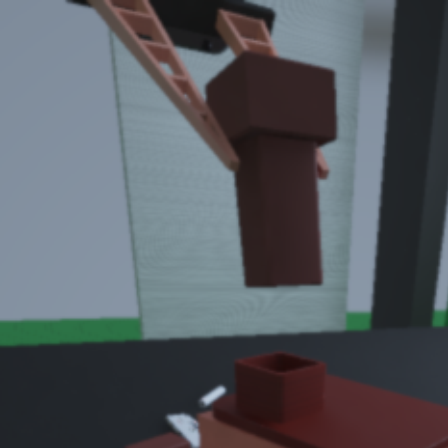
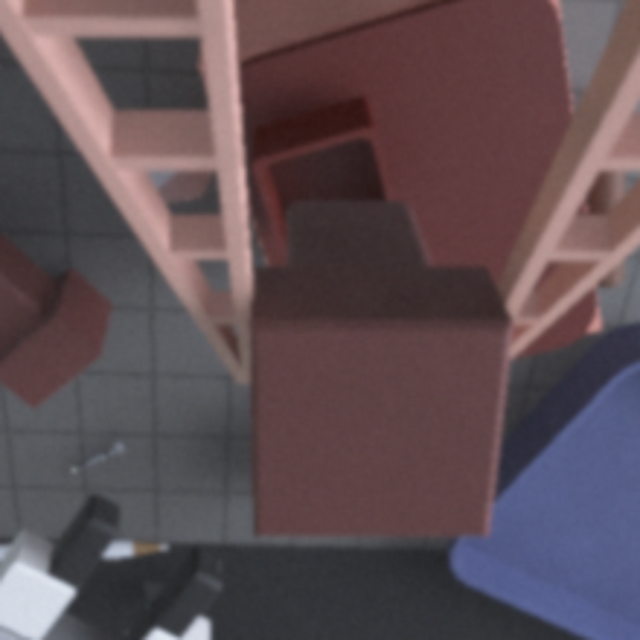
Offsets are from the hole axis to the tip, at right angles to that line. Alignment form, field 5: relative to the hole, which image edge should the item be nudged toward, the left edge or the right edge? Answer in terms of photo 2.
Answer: Left edge
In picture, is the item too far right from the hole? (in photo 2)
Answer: Yes
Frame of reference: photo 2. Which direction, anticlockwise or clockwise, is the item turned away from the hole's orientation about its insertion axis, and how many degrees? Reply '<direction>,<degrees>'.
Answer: clockwise,16.6
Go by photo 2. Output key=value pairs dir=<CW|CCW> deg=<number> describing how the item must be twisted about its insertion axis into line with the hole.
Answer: dir=CCW deg=16.6
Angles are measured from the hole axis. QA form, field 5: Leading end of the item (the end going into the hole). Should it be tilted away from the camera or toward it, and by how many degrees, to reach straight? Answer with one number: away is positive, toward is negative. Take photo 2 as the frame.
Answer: -7.7°
